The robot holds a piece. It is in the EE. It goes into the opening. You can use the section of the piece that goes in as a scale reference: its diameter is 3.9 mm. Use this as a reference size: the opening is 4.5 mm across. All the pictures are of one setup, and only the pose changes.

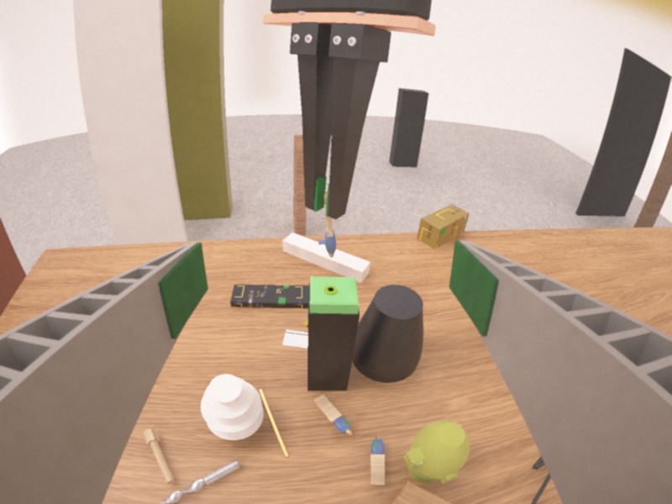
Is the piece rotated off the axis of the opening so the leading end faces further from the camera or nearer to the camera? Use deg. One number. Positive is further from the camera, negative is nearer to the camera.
-4
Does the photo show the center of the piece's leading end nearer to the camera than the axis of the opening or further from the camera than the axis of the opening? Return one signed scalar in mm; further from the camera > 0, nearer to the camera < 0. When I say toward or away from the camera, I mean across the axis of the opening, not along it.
+3.0
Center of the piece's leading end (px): [331, 257]
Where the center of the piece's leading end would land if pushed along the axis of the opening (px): [329, 286]
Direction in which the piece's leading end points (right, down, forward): [0.06, 0.85, 0.52]

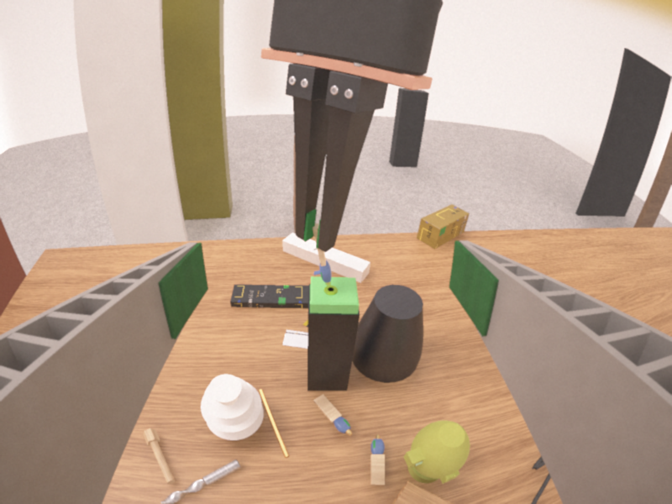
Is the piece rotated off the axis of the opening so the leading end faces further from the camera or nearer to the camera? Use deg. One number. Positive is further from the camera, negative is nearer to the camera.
-11
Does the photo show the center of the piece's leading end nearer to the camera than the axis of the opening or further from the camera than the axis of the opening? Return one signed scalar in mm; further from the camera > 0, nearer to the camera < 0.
-1.1
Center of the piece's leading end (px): [328, 285]
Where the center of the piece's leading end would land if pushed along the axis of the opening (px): [328, 290]
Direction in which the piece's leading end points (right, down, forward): [0.18, 0.90, 0.40]

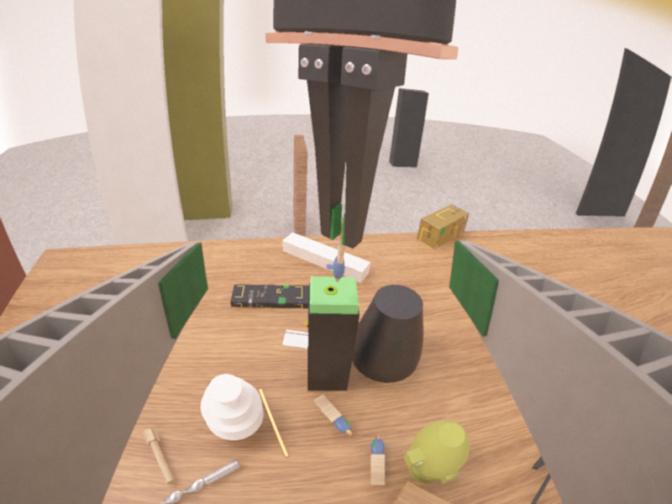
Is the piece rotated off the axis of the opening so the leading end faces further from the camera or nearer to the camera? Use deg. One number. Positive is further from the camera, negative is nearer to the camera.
-2
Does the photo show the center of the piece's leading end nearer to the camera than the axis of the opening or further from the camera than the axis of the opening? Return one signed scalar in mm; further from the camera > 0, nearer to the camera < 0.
-8.6
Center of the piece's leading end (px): [336, 281]
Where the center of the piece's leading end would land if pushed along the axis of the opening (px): [335, 298]
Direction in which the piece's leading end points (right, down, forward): [-0.10, 0.83, 0.56]

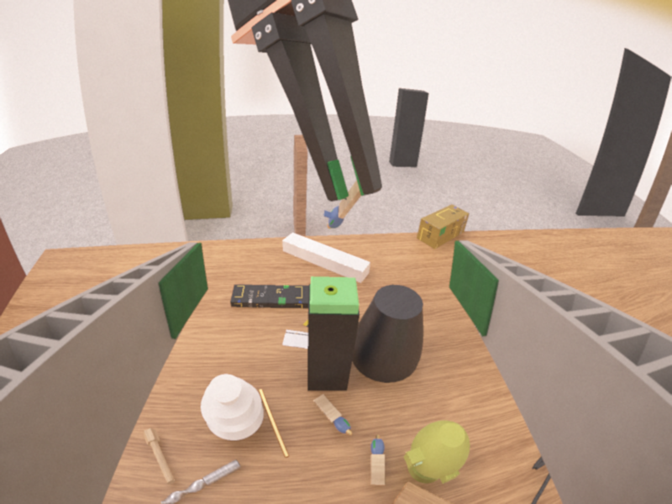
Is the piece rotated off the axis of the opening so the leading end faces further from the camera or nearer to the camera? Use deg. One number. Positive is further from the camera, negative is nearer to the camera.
+23
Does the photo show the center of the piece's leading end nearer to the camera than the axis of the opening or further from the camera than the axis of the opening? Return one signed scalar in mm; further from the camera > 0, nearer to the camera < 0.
-0.8
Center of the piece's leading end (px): [329, 227]
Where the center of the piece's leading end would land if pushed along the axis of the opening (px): [325, 289]
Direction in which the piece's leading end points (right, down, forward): [-0.40, 0.47, 0.79]

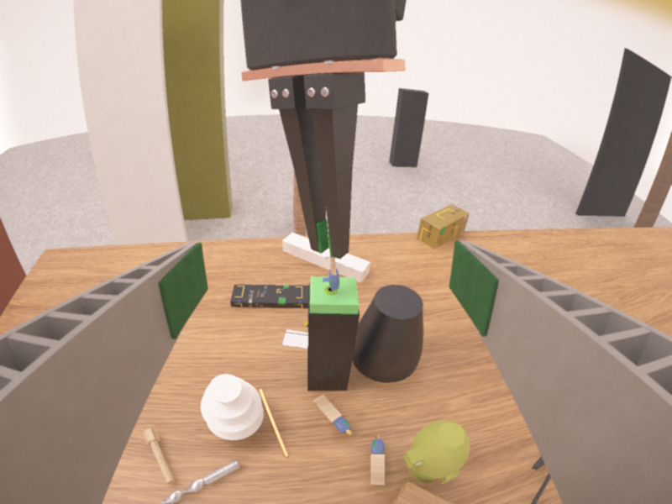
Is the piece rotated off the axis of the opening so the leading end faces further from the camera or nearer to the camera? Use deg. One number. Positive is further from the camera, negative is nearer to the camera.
-5
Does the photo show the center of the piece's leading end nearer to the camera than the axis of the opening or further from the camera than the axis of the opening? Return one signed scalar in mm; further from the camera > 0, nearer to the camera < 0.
-3.2
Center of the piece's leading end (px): [335, 292]
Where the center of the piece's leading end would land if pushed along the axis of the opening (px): [335, 292]
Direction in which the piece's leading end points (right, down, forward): [0.06, 0.86, 0.50]

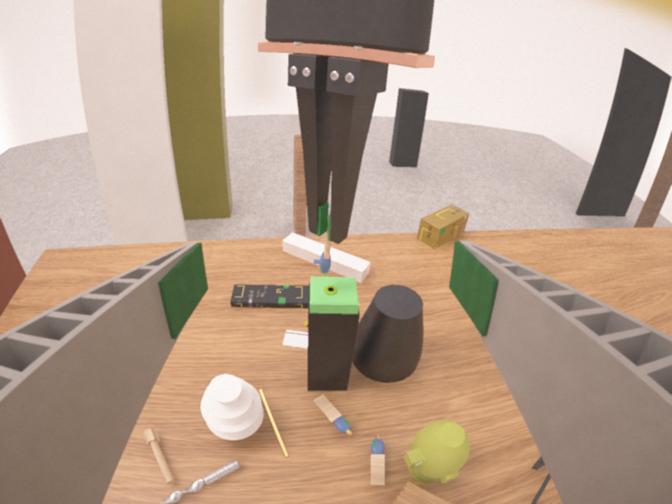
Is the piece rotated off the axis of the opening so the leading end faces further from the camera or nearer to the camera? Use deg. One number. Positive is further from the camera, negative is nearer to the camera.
-2
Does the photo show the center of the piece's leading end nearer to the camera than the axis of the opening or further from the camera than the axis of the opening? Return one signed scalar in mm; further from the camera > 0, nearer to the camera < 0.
+3.1
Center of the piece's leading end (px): [323, 275]
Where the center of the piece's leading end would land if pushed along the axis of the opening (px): [322, 285]
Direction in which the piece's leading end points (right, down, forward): [-0.13, 0.82, 0.55]
